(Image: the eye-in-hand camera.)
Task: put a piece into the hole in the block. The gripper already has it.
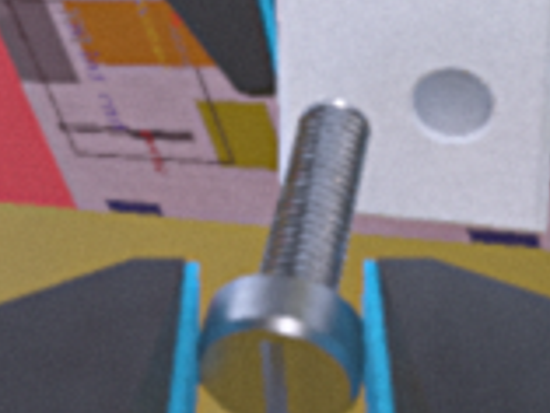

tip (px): [335, 126]
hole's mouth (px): [452, 106]
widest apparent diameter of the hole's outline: 81 px
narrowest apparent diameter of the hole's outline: 67 px
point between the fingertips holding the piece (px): [281, 315]
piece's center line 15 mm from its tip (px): [301, 267]
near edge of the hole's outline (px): [460, 72]
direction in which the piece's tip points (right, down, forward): [0.17, -0.58, 0.80]
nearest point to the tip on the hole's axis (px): [446, 137]
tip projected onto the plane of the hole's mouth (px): [343, 95]
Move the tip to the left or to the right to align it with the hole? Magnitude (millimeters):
8.7 mm right
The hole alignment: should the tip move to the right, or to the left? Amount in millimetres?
8.7 mm right
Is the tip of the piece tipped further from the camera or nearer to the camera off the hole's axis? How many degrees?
8° nearer
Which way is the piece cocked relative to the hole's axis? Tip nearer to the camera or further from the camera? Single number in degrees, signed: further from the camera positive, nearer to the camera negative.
-8
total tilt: 8°
